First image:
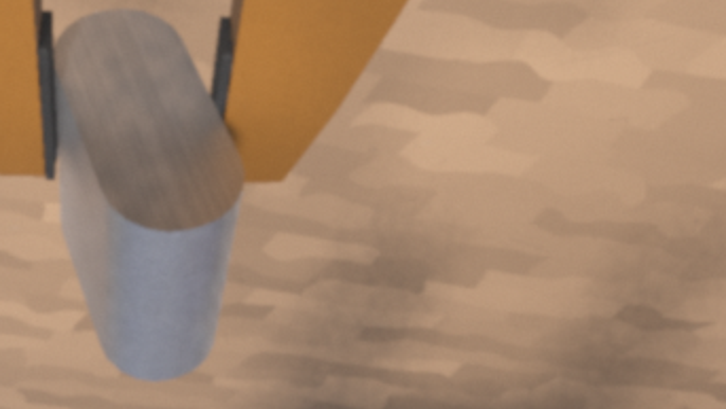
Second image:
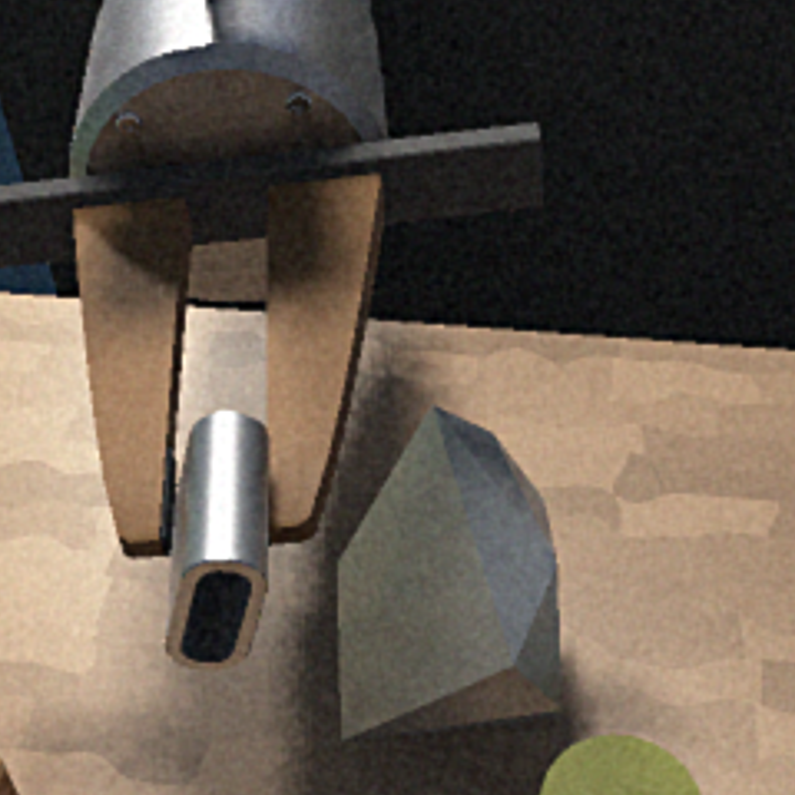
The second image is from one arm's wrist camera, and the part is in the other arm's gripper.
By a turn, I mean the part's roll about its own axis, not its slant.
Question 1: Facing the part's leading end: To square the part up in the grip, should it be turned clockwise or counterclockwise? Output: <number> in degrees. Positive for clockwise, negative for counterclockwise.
-19.2
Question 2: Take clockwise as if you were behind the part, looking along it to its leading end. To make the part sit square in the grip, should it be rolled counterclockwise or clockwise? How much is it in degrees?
Clockwise, 19.2°
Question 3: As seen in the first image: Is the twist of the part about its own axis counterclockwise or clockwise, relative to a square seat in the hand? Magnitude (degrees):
Counterclockwise, 19.2°
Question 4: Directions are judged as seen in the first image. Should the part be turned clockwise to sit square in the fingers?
Yes
